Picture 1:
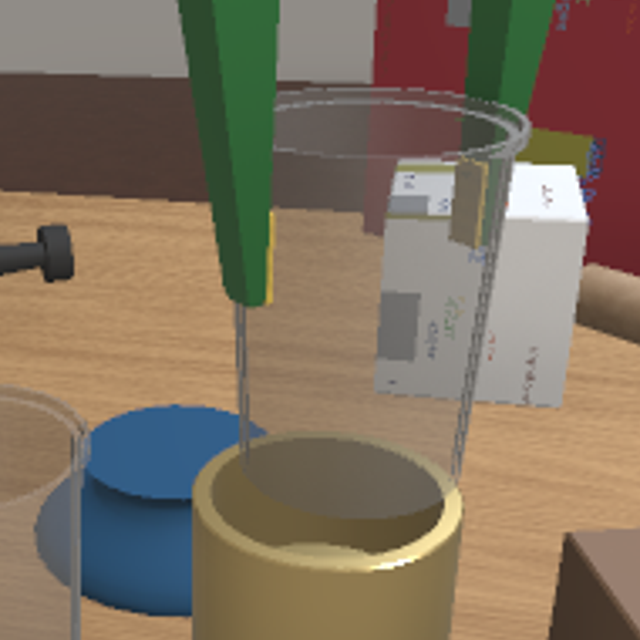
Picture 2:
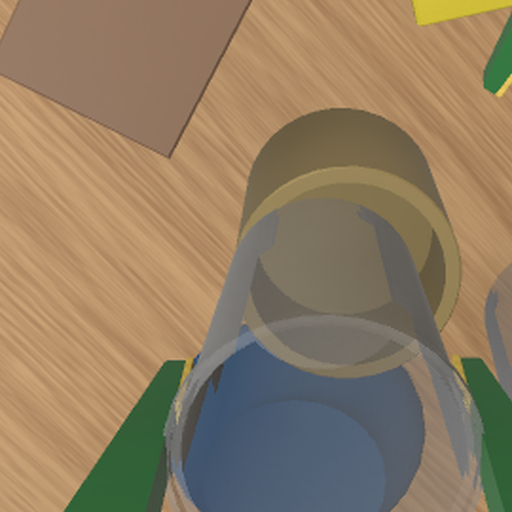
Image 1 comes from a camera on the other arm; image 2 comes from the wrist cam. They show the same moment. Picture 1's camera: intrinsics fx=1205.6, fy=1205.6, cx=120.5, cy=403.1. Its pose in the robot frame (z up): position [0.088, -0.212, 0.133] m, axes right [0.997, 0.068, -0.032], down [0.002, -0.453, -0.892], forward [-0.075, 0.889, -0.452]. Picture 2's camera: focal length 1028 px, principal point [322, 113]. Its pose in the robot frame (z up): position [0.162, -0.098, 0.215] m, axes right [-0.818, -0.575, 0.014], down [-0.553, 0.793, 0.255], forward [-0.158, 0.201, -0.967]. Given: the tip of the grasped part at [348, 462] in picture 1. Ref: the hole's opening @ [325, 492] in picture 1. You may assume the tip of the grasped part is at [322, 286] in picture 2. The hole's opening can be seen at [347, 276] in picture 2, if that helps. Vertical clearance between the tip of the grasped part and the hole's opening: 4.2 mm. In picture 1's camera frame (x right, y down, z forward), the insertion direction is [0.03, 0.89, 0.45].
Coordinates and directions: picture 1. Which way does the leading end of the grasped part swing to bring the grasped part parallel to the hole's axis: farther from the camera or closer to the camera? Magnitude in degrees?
Farther, 1 deg

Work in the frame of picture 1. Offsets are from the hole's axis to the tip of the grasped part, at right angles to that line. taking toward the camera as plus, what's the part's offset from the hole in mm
-3.6 mm

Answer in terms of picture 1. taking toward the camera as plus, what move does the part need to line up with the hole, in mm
+3.6 mm
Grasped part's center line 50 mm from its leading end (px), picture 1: [367, 174]
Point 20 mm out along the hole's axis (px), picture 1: [331, 387]
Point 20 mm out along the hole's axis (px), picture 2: [351, 321]
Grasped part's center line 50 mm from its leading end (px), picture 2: [323, 429]
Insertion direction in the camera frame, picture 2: [-0.01, -0.26, 0.97]
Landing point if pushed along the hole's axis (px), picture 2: [322, 277]
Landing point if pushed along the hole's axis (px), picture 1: [347, 483]
